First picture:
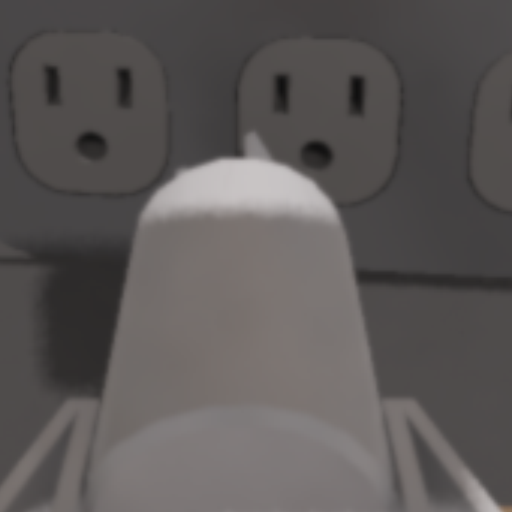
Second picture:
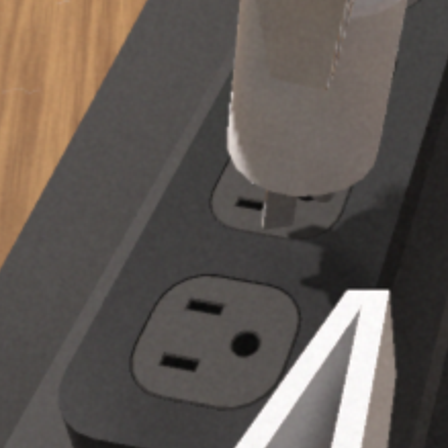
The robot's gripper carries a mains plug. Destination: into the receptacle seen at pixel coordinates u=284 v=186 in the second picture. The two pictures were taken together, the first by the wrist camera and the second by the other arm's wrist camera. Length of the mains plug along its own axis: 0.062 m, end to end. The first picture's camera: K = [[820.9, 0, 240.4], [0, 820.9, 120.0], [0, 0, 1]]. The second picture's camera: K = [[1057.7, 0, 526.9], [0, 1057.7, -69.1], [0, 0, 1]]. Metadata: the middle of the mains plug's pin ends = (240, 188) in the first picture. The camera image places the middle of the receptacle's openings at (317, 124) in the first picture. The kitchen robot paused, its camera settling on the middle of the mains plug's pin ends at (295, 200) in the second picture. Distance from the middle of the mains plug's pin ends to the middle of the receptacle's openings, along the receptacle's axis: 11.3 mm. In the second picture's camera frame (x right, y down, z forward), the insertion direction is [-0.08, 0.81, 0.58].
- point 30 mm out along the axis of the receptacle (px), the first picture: (317, 199)
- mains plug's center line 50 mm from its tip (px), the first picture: (240, 430)
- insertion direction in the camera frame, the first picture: [0.09, -0.33, 0.94]
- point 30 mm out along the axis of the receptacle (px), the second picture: (276, 92)
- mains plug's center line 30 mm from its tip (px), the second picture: (310, 95)
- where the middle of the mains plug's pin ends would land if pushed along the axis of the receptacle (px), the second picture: (298, 233)
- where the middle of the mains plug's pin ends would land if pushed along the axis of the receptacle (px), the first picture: (246, 162)
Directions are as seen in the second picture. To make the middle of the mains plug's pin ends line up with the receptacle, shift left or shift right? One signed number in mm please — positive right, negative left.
-2.3
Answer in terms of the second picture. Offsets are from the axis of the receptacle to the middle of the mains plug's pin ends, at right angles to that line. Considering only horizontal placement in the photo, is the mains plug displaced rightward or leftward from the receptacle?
It's displaced rightward.
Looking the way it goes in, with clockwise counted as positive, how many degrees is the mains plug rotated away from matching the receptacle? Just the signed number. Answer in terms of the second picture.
-30
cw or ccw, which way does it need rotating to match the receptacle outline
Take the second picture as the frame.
cw
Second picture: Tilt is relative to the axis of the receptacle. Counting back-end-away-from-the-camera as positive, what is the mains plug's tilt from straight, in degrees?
2 degrees
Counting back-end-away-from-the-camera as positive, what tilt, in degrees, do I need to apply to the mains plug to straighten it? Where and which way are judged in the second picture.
-2 degrees
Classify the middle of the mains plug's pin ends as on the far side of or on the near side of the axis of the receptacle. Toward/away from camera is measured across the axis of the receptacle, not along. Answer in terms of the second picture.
near side
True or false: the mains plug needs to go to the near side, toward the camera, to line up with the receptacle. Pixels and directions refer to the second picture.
False
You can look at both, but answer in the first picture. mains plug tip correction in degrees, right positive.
6
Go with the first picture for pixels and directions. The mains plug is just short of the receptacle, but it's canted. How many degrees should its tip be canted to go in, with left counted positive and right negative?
-6°
